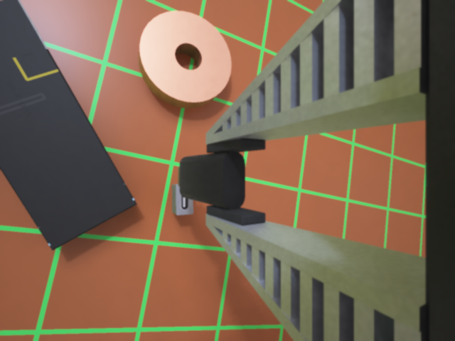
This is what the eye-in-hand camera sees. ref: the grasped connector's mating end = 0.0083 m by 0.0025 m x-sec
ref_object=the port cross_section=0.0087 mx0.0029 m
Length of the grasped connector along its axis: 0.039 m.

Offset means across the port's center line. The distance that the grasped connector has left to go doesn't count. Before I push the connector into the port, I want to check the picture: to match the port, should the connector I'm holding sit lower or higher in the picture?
lower
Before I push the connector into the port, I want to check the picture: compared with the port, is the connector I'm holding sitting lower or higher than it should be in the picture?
higher
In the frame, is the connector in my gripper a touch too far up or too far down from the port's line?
up
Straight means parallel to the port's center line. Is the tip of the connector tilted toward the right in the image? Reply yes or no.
no
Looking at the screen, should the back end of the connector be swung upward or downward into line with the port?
upward
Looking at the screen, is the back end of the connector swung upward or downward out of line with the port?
downward
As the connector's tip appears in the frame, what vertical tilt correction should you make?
Tip tilted down
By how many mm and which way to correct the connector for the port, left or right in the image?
4.2 mm right
